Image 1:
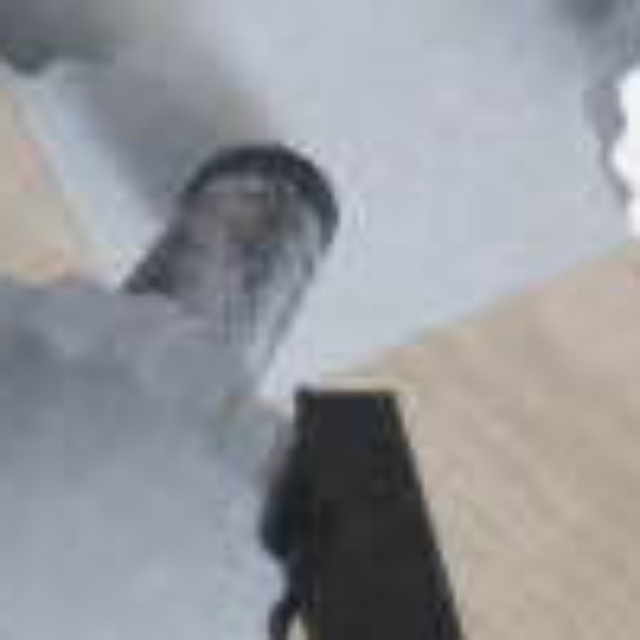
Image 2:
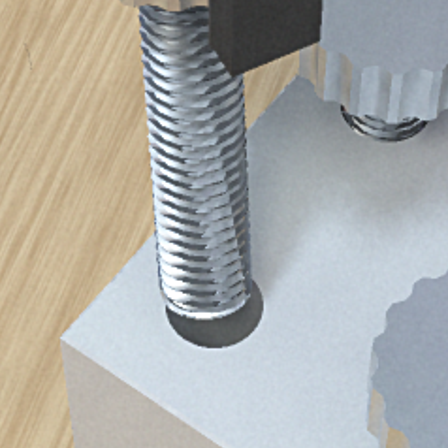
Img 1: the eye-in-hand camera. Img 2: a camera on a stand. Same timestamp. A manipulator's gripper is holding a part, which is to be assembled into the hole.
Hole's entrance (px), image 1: (258, 218)
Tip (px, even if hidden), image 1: (251, 244)
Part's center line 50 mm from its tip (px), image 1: (133, 416)
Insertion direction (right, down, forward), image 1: [0.00, -0.38, 0.92]
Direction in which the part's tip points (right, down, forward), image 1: [0.28, -0.27, 0.92]
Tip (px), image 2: (205, 289)
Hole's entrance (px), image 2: (214, 305)
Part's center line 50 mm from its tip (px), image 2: (192, 49)
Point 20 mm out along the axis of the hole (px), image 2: (213, 243)
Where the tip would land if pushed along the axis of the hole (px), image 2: (206, 302)
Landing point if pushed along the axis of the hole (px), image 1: (247, 228)
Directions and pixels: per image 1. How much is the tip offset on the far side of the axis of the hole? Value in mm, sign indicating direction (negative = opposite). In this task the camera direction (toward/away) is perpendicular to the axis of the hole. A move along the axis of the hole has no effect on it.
0.8
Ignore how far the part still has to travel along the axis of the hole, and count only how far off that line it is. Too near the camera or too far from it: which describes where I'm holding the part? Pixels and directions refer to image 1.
Too far from it.
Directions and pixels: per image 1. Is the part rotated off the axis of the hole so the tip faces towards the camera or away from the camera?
Away
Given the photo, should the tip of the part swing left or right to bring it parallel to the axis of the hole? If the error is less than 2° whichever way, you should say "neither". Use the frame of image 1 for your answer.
Left
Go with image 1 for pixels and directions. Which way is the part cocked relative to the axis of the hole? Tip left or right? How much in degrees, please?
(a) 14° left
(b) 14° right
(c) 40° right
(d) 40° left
b
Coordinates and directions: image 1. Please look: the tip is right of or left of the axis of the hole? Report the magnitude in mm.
Left, 1.3 mm
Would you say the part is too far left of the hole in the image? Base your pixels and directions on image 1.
Yes
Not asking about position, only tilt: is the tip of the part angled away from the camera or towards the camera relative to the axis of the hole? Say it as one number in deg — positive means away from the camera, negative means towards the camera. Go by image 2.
-17
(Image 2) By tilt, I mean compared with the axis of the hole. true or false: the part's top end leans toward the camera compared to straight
false
